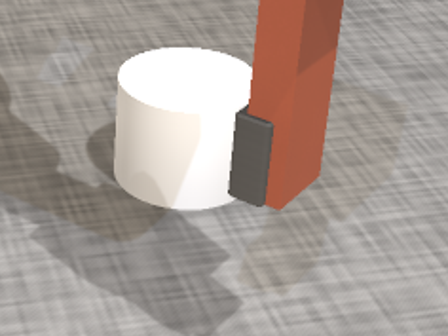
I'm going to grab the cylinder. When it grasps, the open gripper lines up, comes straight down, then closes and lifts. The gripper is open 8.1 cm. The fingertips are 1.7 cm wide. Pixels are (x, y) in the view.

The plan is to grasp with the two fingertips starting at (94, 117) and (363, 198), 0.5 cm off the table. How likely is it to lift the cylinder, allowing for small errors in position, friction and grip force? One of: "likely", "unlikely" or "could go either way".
likely
